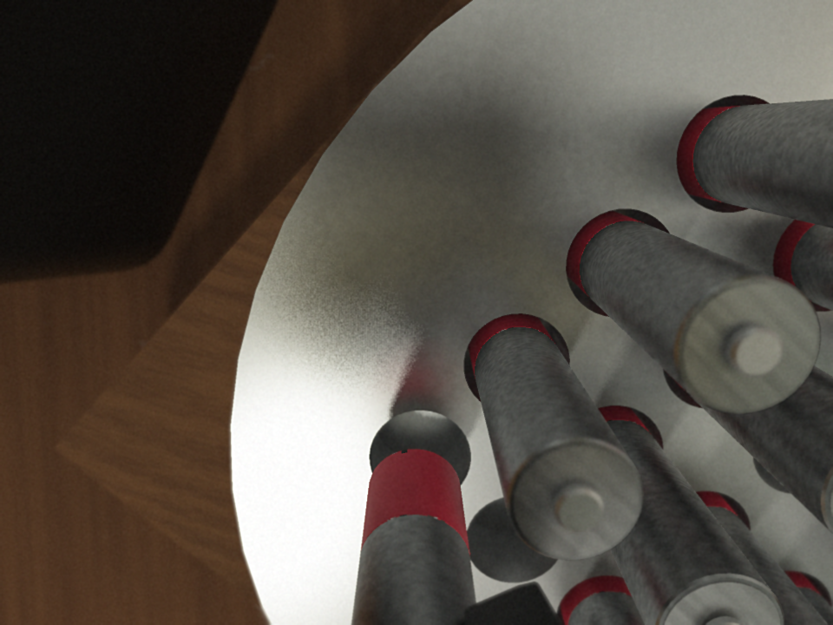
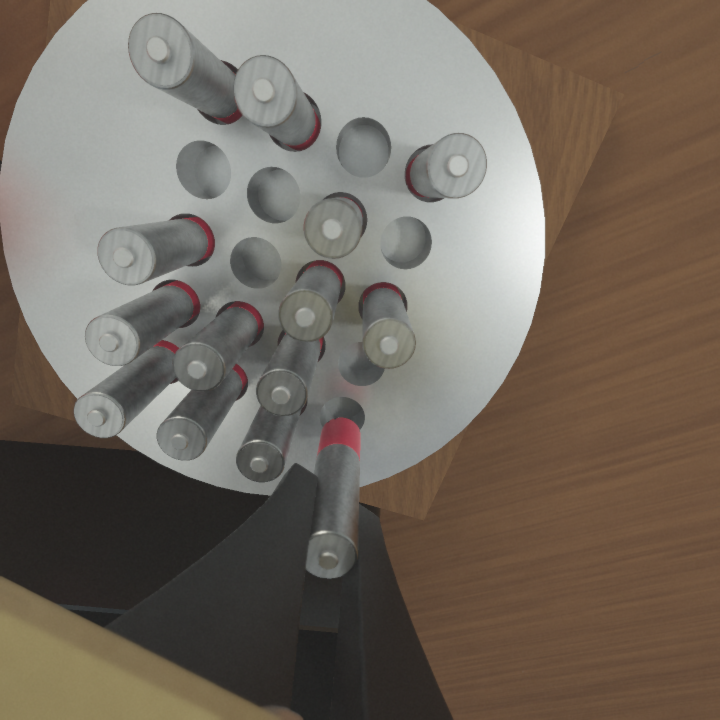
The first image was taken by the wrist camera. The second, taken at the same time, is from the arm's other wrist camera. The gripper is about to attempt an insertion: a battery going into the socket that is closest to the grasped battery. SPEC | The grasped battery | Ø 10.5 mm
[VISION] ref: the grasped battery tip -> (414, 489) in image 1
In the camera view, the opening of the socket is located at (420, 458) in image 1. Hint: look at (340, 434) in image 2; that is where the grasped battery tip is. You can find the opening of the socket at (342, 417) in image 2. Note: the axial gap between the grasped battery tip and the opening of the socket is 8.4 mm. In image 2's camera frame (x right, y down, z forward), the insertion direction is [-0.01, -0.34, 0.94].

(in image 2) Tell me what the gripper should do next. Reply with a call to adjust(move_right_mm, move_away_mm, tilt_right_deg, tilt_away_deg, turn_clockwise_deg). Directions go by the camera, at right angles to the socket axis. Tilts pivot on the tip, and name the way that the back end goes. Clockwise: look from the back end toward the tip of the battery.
adjust(-0.1, -0.8, 0, 0, 0)

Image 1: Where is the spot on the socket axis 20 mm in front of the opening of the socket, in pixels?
(421, 553)

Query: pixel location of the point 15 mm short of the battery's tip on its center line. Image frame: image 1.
(414, 571)

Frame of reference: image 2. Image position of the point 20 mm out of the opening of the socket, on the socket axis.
(338, 455)

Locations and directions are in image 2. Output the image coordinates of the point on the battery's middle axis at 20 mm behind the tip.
(336, 478)

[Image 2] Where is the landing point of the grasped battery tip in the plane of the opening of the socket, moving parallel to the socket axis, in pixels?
(342, 419)

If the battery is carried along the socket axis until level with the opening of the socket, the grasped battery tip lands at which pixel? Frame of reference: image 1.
(414, 455)
